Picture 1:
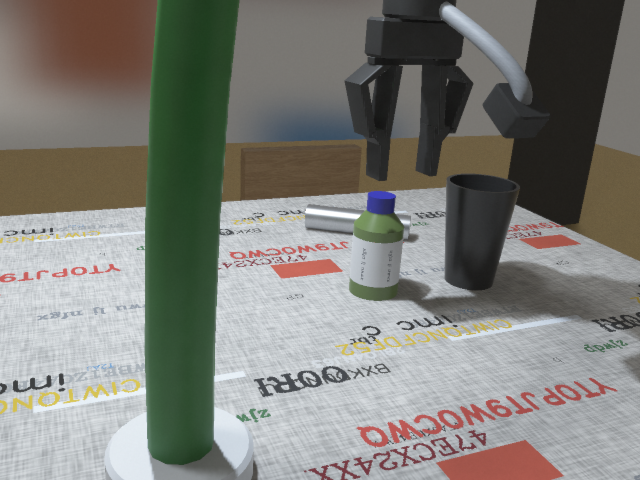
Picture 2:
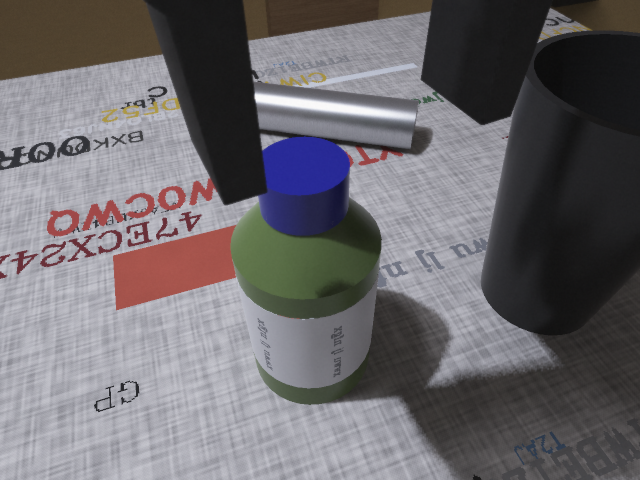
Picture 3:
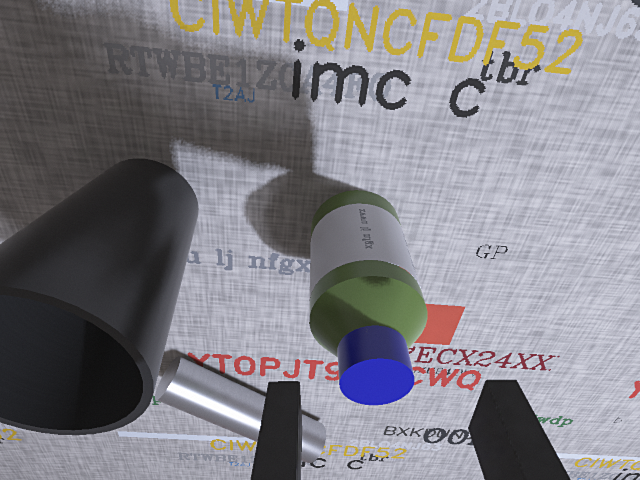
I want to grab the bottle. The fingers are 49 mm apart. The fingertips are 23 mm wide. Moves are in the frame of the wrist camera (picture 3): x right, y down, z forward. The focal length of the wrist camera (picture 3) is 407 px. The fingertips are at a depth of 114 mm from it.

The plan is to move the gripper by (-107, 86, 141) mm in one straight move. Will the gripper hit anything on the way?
No.

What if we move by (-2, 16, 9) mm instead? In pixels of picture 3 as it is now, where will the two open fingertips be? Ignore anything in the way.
(294, 447) and (457, 446)

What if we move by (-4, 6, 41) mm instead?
(295, 378) and (423, 377)

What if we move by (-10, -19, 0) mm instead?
(265, 340) and (440, 339)
